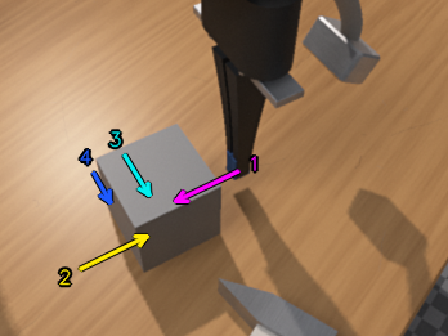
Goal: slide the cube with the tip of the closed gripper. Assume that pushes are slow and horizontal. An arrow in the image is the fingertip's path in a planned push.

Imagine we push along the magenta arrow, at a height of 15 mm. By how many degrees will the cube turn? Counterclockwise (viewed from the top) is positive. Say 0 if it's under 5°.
0
